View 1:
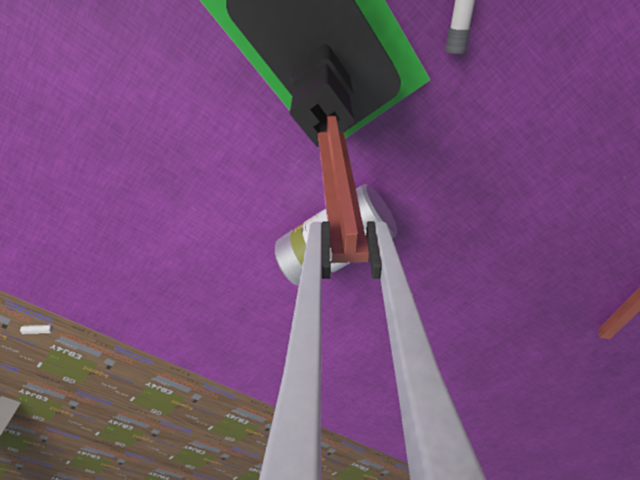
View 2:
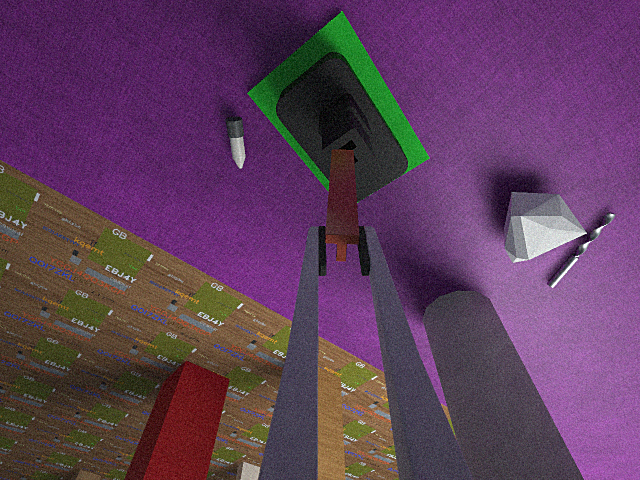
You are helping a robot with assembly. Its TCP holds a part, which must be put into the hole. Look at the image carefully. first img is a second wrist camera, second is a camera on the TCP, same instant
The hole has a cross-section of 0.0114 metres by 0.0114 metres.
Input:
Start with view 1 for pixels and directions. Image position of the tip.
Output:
(331, 128)
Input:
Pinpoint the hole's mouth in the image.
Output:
(322, 117)
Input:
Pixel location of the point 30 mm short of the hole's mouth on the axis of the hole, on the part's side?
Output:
(322, 148)
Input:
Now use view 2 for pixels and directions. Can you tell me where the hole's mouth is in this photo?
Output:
(348, 155)
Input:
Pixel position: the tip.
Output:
(342, 159)
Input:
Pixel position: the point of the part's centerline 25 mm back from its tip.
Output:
(342, 181)
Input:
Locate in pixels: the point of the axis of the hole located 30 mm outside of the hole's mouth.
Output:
(352, 182)
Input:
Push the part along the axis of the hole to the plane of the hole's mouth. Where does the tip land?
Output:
(341, 152)
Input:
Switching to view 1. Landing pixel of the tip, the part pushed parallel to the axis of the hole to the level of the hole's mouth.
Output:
(330, 120)
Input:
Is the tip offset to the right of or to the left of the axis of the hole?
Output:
right
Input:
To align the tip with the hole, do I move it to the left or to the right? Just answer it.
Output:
left
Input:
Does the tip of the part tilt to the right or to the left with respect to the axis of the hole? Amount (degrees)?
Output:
3° left
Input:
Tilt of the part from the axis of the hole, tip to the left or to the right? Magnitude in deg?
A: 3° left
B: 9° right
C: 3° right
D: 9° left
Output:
A
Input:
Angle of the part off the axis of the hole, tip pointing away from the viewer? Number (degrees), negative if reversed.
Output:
-2
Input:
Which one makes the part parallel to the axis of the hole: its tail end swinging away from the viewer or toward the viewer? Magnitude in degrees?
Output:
2° toward
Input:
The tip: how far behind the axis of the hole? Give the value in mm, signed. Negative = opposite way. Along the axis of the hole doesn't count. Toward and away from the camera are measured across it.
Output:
+1.4
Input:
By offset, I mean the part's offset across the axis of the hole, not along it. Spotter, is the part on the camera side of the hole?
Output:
No
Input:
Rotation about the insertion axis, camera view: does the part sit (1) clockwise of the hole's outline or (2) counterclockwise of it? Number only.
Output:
1
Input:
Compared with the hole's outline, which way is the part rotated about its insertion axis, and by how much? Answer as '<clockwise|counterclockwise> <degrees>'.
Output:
clockwise 37
